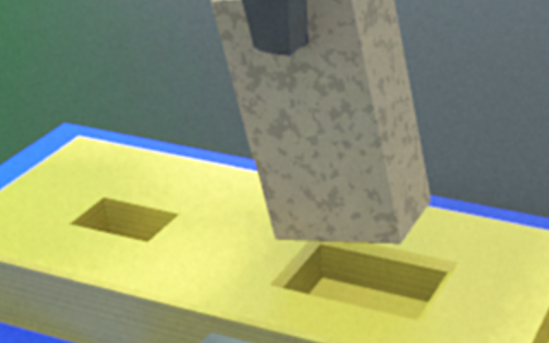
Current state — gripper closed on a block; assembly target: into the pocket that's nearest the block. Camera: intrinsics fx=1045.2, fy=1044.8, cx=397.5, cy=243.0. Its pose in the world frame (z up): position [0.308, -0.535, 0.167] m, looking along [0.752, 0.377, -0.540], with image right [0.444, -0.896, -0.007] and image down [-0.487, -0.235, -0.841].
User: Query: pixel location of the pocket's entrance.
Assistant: (365, 273)
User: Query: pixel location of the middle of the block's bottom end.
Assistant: (353, 222)
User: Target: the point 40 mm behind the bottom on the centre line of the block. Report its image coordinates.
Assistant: (318, 66)
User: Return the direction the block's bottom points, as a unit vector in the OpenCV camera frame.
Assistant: [0.18, 0.86, 0.47]
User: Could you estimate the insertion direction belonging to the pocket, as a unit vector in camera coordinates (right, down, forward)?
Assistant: [0.01, 0.84, 0.54]
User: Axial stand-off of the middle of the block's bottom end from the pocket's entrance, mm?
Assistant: 10 mm
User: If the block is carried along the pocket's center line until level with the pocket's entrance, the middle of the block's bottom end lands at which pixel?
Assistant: (355, 257)
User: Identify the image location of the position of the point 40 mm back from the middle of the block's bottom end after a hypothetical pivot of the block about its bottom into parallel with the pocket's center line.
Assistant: (348, 67)
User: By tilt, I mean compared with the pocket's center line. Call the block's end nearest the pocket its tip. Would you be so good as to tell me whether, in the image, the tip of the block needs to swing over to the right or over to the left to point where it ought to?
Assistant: It needs to swing 10° over to the left.
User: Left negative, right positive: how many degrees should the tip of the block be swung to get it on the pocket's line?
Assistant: -10°
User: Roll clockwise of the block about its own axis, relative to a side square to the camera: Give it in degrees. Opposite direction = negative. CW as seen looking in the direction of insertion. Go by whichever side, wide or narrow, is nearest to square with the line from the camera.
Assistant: 29
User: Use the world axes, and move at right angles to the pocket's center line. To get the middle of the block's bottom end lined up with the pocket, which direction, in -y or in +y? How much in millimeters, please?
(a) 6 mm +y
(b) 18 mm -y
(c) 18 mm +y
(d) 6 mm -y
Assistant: d
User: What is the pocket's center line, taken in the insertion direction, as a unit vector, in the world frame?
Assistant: [0.00, 0.00, -1.00]
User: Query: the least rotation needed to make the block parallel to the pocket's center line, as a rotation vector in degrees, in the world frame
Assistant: [11, 1, 0]
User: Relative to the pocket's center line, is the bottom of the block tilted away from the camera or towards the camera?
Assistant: Towards
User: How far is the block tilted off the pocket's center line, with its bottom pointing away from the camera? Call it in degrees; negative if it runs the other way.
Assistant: -4
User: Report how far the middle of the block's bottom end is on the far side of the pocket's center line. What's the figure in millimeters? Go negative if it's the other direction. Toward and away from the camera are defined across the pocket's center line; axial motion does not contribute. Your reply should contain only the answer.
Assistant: 7
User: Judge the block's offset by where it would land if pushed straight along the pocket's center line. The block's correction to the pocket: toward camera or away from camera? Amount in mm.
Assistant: Toward camera, 7 mm.
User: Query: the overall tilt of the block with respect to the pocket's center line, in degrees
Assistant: 11°
